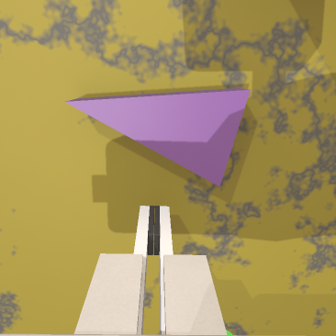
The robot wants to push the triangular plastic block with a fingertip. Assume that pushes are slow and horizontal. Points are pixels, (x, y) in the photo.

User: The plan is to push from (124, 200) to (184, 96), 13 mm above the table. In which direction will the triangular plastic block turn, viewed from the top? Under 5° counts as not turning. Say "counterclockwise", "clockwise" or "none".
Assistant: clockwise
